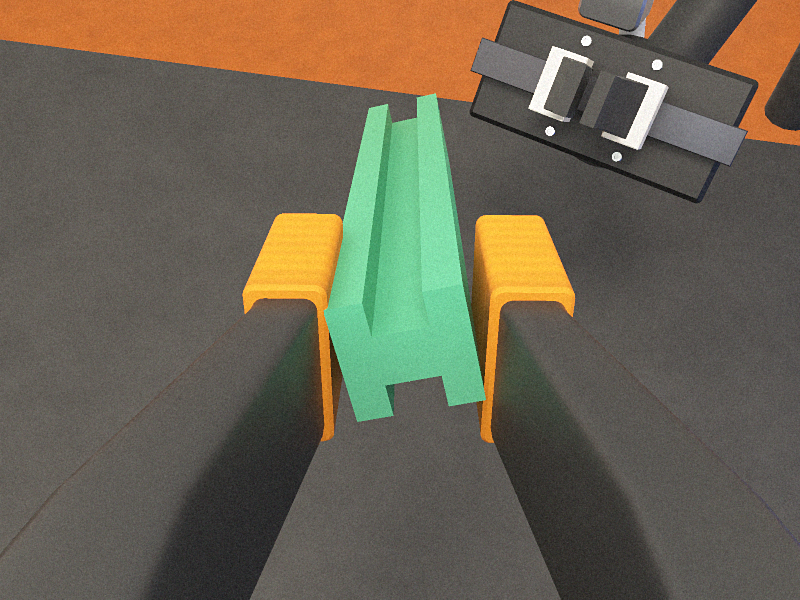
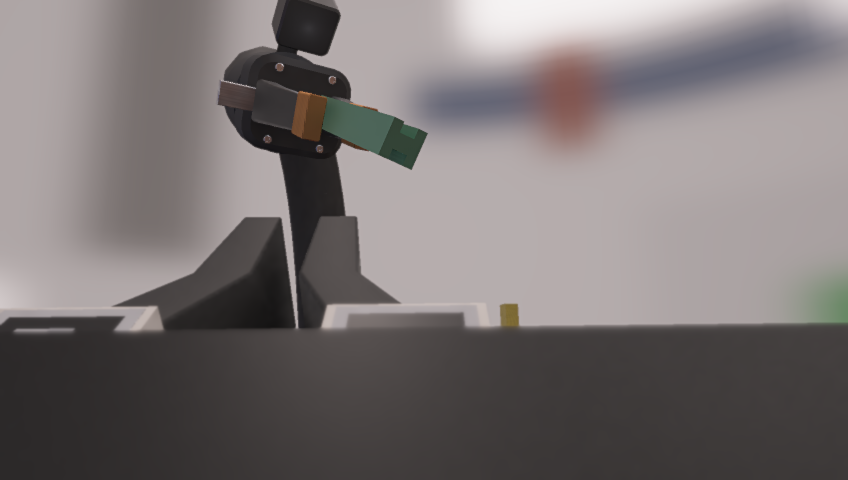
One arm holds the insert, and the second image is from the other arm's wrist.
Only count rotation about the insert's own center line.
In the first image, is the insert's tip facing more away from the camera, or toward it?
away
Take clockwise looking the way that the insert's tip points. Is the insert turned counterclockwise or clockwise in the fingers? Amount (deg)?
13° counterclockwise
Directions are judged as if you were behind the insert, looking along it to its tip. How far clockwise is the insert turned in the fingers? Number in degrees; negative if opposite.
-13
